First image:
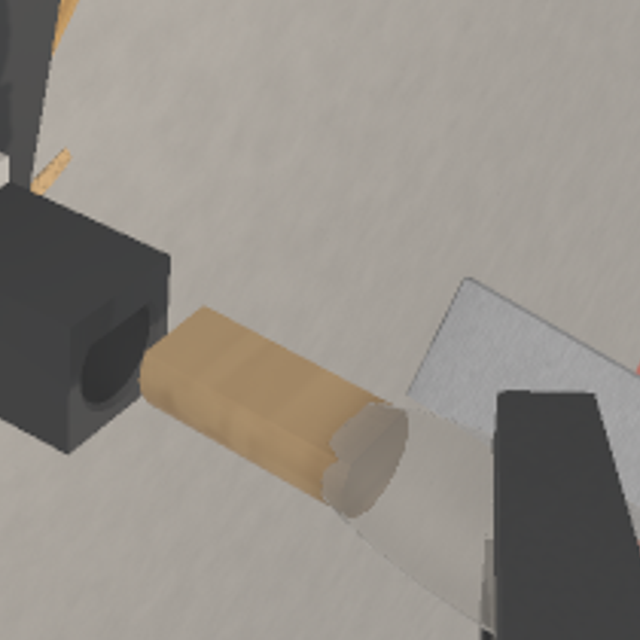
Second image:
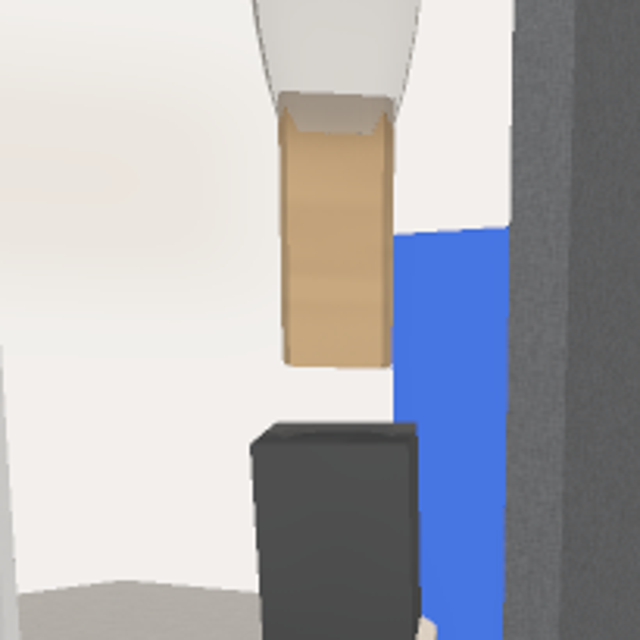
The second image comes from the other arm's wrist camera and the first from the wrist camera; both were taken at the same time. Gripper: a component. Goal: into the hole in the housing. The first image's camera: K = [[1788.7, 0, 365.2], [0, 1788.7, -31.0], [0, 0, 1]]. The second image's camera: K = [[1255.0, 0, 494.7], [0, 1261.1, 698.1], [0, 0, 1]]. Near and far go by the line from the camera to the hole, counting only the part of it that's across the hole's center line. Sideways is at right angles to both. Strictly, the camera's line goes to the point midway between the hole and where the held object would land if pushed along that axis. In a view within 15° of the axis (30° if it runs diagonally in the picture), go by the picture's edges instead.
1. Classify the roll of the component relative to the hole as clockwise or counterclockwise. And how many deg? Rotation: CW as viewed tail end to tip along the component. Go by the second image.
Counterclockwise, 4.0°

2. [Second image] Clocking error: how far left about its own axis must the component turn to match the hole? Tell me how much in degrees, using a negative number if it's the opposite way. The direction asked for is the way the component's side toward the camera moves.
4.0

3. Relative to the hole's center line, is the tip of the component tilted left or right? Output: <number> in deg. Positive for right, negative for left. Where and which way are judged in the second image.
-2.2

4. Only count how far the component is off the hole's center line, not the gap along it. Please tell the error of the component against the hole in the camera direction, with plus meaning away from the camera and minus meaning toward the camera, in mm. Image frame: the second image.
-3.8 mm

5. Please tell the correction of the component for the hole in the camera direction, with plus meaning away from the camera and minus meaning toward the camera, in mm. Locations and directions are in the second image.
+3.8 mm
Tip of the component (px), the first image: [173, 352]
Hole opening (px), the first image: [120, 353]
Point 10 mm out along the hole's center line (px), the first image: [207, 397]
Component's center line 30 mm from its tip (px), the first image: [456, 507]
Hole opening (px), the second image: [338, 432]
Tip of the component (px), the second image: [337, 365]
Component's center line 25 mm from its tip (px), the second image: [336, 58]
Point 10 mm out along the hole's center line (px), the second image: [333, 323]
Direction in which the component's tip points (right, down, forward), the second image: [-0.04, 0.94, 0.33]
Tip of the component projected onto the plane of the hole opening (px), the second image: [340, 438]
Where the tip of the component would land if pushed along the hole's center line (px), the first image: [116, 323]
